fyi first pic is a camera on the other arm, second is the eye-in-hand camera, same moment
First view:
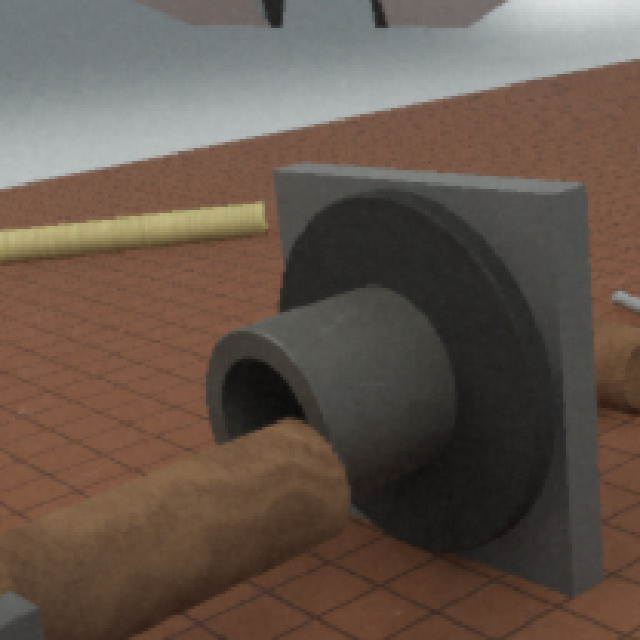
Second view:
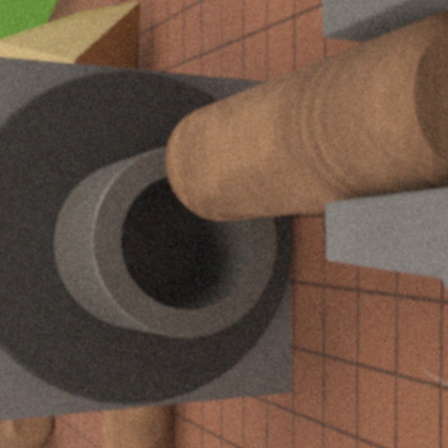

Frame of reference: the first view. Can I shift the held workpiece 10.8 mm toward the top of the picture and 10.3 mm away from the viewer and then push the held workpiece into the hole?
Yes. It's already straight, so go ahead.
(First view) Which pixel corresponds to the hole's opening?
[265, 427]
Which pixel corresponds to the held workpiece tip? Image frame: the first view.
[314, 476]
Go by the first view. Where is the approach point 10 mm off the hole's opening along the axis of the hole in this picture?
[218, 445]
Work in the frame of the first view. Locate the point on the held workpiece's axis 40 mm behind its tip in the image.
[105, 569]
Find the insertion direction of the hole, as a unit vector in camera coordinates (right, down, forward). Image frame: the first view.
[0.73, -0.29, 0.62]
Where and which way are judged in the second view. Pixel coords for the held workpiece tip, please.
[218, 164]
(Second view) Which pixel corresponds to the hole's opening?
[189, 241]
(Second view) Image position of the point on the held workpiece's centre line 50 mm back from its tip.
[349, 131]
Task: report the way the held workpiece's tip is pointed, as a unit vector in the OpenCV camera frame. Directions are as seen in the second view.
[-0.53, 0.00, 0.85]
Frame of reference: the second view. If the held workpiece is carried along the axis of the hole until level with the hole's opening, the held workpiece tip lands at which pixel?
[215, 165]
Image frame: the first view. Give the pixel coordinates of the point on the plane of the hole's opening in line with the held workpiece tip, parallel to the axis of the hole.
[321, 473]
